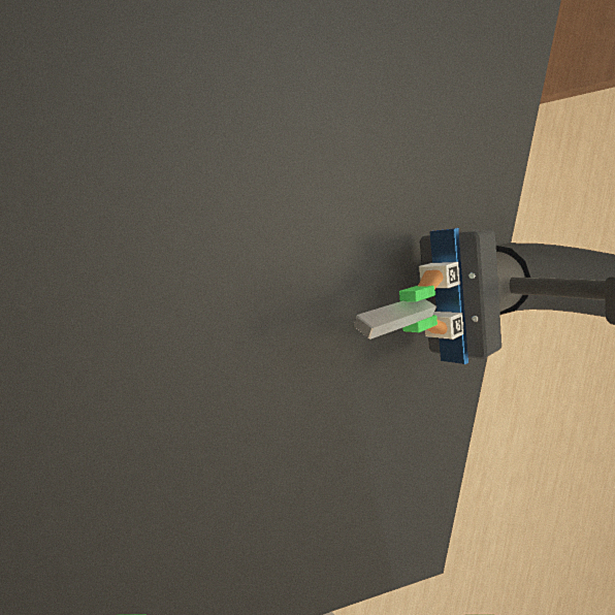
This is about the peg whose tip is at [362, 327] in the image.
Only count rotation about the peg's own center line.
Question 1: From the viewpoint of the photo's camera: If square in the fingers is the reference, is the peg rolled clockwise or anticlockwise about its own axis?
clockwise

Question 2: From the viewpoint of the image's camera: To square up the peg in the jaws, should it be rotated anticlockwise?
yes
